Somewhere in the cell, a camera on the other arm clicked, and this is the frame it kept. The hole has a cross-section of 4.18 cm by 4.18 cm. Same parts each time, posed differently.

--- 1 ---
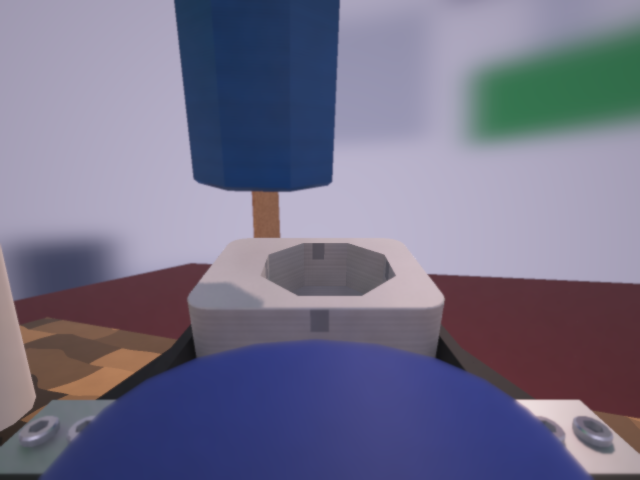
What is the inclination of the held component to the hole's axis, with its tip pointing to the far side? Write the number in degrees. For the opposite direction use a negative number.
0.1
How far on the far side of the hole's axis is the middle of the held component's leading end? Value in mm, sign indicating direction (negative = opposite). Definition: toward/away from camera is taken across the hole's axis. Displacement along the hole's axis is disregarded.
1

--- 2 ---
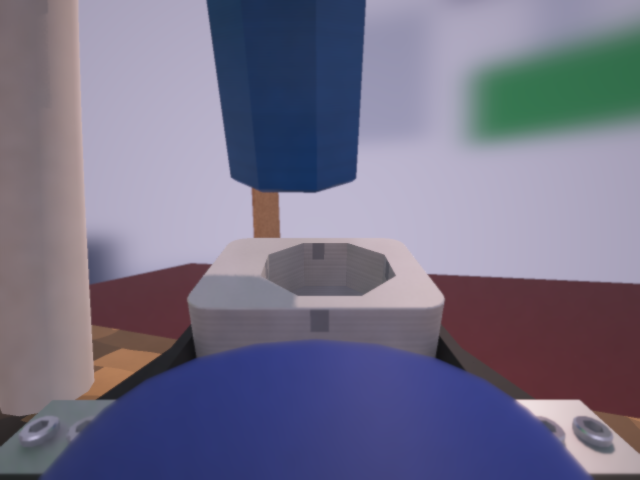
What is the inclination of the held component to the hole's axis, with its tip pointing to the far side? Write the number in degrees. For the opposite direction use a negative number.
7.9
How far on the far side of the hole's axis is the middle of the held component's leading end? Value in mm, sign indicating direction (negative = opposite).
9

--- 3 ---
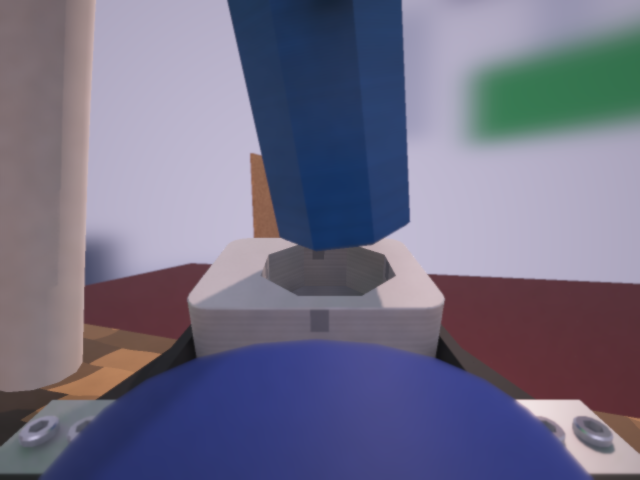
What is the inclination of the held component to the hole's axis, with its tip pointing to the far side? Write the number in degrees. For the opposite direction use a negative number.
4.4
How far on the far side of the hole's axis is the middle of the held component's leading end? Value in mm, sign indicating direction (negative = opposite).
1
